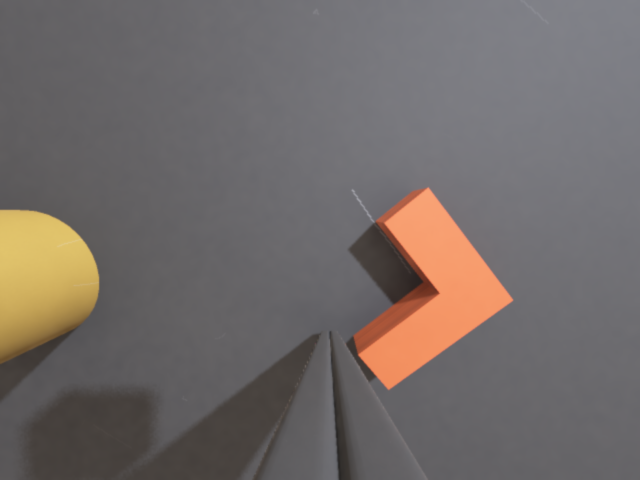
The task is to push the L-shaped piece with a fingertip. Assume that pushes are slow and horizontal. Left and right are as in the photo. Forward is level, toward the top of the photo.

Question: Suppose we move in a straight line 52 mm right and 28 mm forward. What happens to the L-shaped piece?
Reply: It slides, and turns counterclockwise by about 15° (seen from above).

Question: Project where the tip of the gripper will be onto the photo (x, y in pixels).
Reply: [427, 288]

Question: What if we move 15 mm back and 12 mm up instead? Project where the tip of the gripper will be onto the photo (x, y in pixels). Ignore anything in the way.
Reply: [330, 377]

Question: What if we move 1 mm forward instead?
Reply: [329, 335]

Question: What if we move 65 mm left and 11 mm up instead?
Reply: [202, 348]
